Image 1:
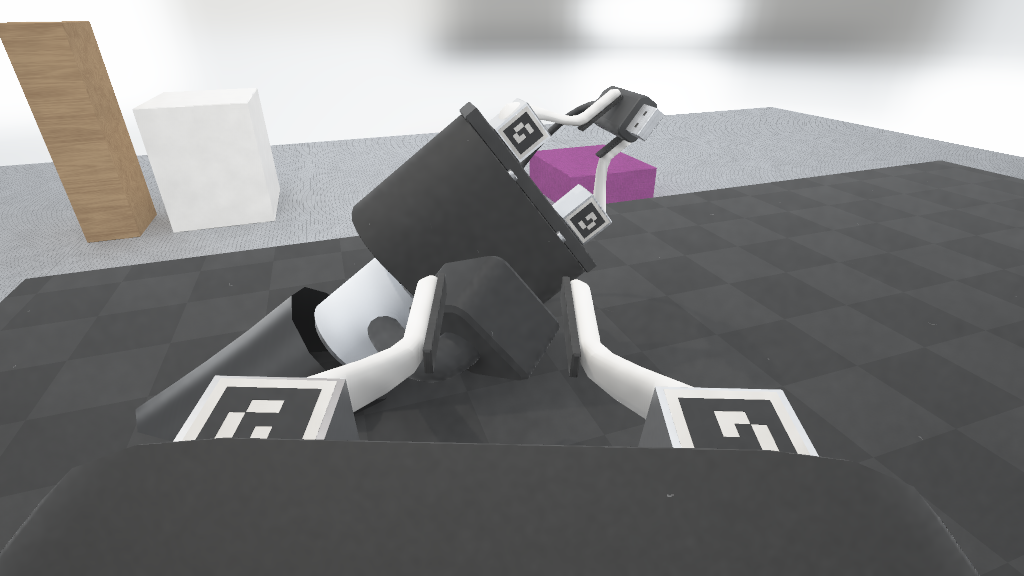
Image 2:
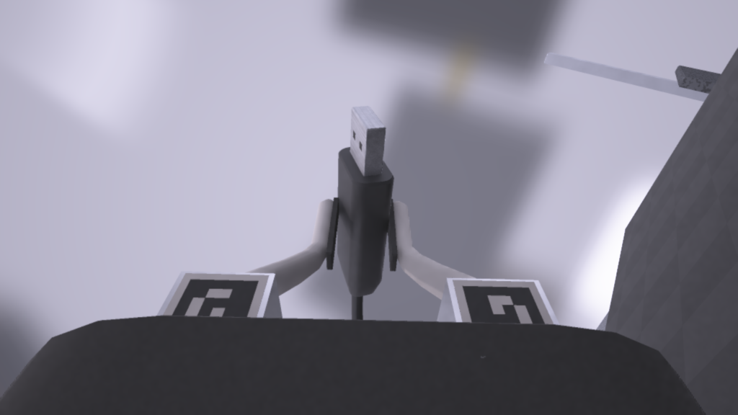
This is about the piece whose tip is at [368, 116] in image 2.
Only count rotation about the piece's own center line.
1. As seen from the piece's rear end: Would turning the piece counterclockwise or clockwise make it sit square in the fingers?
Counterclockwise
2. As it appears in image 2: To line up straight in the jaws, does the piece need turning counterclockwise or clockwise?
Clockwise
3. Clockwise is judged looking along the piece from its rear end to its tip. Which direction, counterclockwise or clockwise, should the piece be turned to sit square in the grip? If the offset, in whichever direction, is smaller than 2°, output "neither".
Counterclockwise
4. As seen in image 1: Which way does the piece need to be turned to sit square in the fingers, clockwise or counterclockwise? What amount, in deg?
18° clockwise
